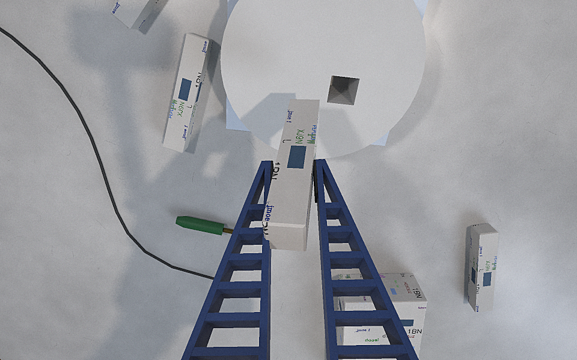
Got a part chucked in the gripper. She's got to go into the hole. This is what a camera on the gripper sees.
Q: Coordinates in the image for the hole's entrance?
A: x=342, y=90
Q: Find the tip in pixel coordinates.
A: x=305, y=111
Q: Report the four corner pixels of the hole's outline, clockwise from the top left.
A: x=331, y=75, x=359, y=78, x=353, y=105, x=326, y=102
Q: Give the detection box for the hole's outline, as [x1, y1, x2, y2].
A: [326, 75, 359, 105]
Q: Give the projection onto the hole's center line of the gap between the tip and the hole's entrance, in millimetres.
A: 29 mm
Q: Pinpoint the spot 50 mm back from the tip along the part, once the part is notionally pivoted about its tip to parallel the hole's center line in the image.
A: x=307, y=159
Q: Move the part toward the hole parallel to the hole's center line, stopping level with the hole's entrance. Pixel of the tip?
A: x=304, y=92
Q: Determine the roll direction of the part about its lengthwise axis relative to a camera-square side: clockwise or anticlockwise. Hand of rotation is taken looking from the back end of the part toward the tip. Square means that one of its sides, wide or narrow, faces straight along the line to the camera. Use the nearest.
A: anticlockwise
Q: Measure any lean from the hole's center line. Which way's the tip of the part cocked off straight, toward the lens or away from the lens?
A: Toward
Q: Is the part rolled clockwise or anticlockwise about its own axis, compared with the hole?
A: anticlockwise
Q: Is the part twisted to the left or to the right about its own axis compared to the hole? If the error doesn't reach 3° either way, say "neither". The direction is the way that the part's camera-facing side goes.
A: left
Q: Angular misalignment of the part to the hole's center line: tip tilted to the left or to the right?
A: right
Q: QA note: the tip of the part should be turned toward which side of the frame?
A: Left
